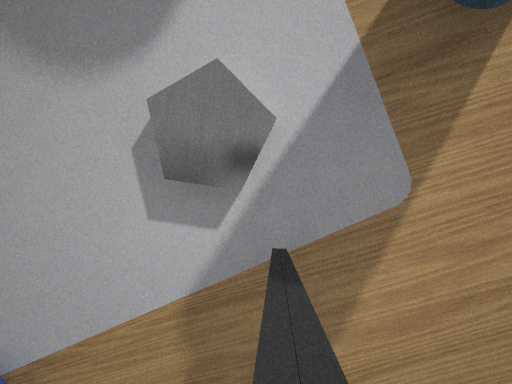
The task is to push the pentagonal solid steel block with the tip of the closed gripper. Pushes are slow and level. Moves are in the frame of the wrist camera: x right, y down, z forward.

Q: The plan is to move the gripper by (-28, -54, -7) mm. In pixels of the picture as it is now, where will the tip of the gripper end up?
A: (224, 156)

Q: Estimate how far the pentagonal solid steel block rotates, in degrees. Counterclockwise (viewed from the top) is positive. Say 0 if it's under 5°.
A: 0

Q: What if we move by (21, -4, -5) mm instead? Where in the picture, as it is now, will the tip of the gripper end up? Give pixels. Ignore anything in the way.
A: (320, 253)

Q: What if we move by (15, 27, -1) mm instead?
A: (306, 309)

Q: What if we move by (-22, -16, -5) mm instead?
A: (237, 229)
